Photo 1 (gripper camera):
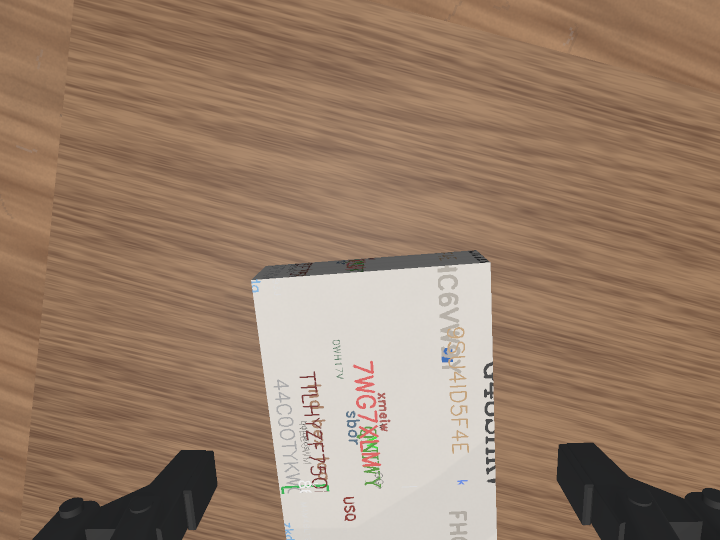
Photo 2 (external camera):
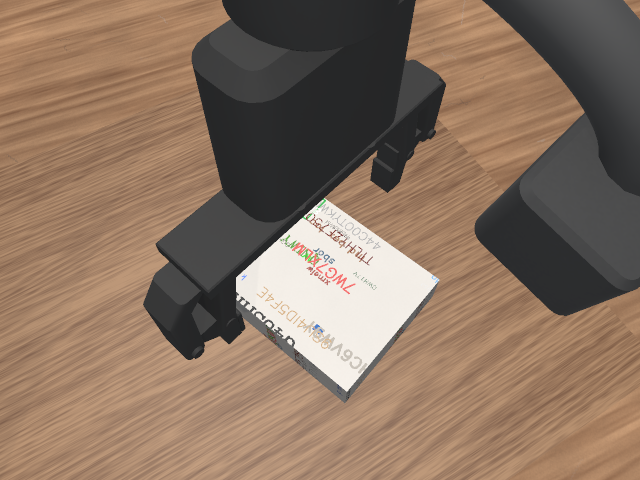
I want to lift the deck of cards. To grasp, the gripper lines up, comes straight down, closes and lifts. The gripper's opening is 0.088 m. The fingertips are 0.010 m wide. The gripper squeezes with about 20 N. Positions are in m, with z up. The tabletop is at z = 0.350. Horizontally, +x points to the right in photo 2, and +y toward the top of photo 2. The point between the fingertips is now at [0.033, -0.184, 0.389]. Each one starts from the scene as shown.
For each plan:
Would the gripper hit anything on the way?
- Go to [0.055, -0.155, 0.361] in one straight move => Yes
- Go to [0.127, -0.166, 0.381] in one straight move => No
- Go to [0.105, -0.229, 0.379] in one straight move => No
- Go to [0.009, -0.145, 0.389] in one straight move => No
